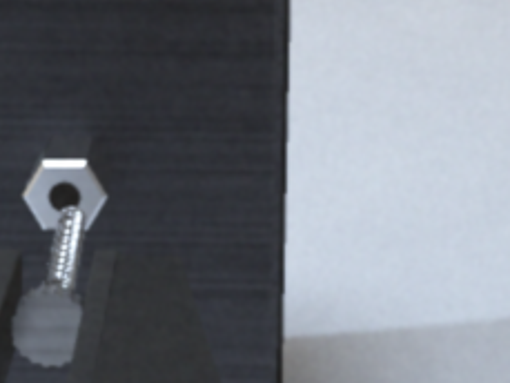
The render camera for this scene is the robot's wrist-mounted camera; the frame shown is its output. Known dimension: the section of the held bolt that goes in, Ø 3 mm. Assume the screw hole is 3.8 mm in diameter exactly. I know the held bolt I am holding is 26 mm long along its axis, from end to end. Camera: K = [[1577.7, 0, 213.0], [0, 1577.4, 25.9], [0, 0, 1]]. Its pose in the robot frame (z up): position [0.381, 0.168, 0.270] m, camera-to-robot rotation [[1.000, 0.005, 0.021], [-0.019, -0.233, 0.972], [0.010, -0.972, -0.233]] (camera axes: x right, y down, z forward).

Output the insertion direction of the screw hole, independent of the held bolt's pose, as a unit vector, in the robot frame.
[0.03, 1.00, 0.00]
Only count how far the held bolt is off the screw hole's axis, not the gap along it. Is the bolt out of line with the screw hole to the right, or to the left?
right
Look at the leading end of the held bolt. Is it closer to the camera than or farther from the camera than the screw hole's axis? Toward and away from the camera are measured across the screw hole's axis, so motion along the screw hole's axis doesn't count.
closer
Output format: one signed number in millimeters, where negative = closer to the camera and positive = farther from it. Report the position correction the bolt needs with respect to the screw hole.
3.0
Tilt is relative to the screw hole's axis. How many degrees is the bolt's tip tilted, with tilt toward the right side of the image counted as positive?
-2°
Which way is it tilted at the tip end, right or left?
left
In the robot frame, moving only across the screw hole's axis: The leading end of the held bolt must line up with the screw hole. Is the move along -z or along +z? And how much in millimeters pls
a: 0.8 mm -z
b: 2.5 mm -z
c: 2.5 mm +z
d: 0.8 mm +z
b
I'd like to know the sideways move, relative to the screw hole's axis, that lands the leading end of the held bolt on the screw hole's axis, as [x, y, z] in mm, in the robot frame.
[-2.2, 0.1, -2.5]
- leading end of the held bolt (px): [72, 219]
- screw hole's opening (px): [64, 197]
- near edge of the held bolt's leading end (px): [75, 206]
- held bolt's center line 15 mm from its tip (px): [60, 278]
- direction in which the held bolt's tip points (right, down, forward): [-0.01, -0.26, 0.96]
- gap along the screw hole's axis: 13.7 mm
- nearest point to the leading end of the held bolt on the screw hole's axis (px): [51, 241]
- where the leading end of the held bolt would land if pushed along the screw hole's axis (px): [83, 176]
